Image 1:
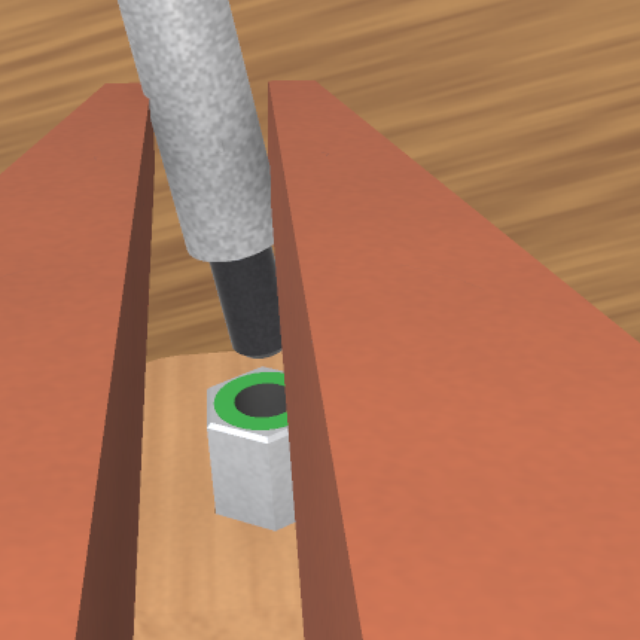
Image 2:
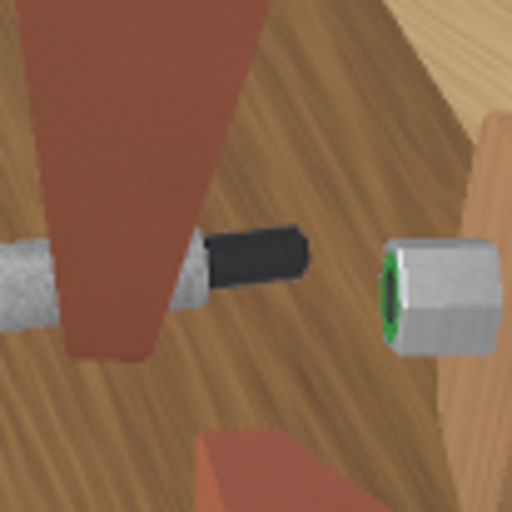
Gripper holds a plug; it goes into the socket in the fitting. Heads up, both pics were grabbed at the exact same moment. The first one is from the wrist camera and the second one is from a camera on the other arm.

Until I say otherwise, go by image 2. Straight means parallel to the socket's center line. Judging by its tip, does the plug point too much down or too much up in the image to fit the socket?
up

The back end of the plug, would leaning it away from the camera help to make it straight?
Yes

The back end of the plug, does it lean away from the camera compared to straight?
No

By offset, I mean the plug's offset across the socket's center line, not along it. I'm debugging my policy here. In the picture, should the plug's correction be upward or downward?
Downward

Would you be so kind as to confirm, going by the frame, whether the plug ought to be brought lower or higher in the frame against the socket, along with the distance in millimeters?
Lower, 4.7 mm

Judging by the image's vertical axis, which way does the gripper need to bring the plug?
Down

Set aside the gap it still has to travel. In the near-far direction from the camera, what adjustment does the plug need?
Move it farther from the camera.
